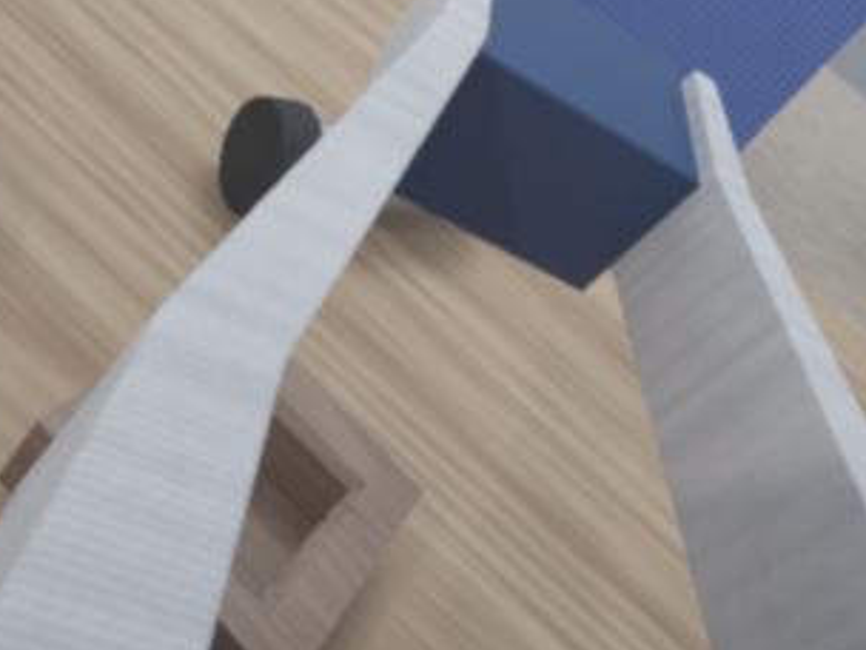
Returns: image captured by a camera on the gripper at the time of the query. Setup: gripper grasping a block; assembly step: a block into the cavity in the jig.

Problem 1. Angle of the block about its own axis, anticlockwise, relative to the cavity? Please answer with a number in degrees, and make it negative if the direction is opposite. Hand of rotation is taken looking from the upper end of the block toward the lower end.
28
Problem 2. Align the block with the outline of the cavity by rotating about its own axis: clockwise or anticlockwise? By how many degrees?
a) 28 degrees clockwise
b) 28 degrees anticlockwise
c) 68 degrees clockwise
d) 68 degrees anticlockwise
a
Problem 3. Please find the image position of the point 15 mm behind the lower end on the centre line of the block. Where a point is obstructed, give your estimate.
[542, 109]
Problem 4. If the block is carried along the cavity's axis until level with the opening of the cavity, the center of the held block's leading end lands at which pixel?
[240, 455]
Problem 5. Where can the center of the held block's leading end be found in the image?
[482, 173]
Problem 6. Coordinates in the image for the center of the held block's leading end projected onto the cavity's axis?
[481, 174]
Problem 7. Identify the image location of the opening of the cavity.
[239, 457]
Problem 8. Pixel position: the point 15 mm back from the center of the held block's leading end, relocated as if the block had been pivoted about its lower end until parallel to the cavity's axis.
[542, 102]
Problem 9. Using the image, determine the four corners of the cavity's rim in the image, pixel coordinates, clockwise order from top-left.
[108, 426], [216, 341], [355, 484], [266, 597]
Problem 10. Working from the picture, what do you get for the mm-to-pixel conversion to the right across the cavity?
5.8
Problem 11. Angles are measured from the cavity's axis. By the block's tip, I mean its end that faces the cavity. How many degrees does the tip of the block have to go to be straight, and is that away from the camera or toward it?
6°, toward the camera
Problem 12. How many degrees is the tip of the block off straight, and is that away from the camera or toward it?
6°, away from the camera
